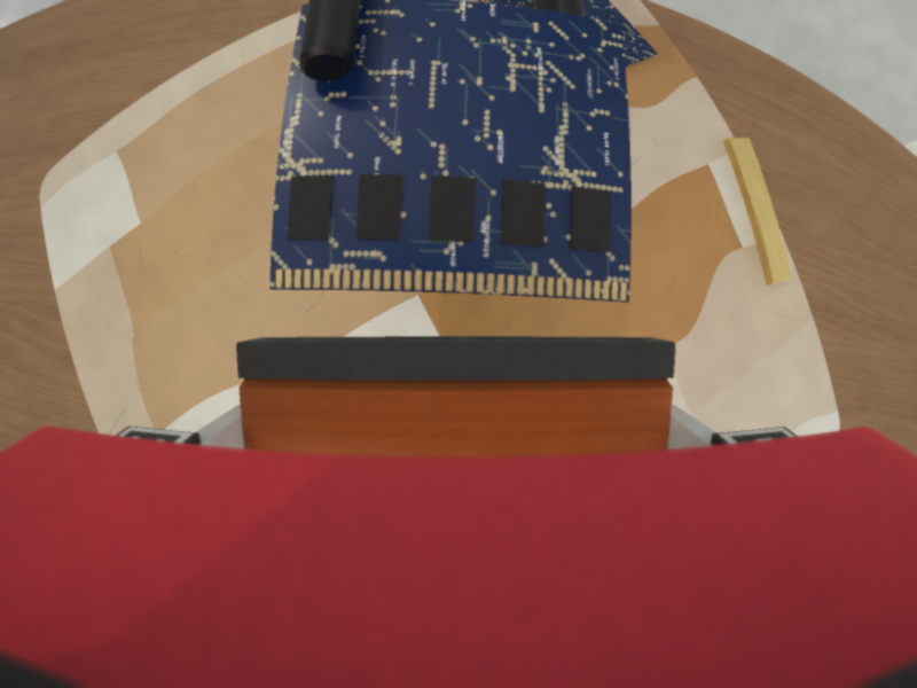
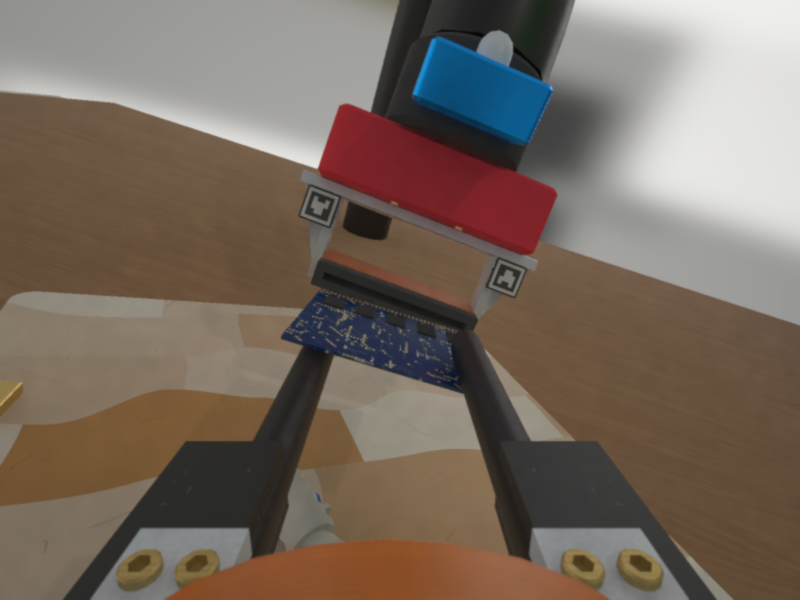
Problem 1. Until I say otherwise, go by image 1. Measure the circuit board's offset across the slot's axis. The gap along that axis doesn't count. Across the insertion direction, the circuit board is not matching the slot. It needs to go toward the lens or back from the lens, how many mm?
Toward the lens, 3 mm.
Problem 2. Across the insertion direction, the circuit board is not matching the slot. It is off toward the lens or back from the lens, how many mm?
Back from the lens, 3 mm.
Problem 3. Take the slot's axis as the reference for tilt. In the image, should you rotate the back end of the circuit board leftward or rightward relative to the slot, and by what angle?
Leftward, 2°
